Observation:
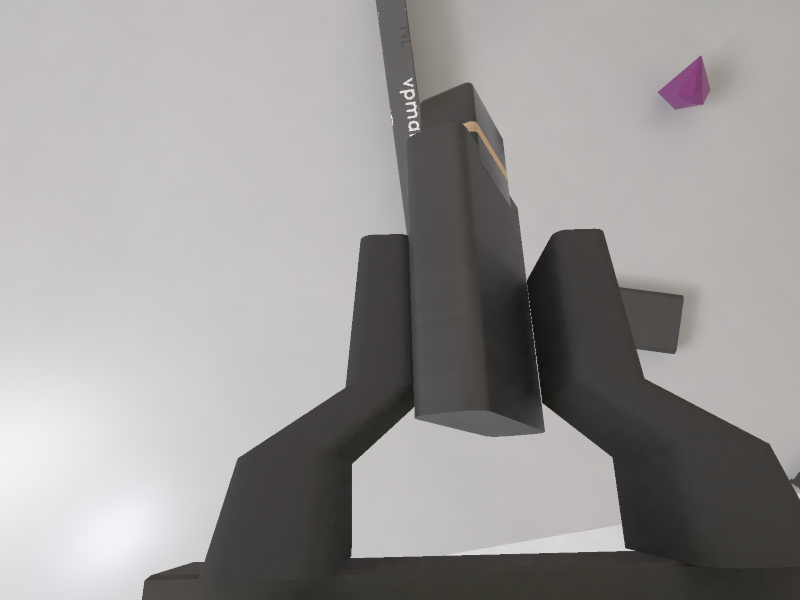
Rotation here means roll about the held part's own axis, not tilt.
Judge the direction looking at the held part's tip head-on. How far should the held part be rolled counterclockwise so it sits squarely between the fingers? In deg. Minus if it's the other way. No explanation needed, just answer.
28
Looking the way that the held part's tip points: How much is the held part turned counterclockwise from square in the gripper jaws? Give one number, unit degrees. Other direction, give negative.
28
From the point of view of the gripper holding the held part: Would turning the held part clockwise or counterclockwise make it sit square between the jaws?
clockwise
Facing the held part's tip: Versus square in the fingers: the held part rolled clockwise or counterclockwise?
clockwise
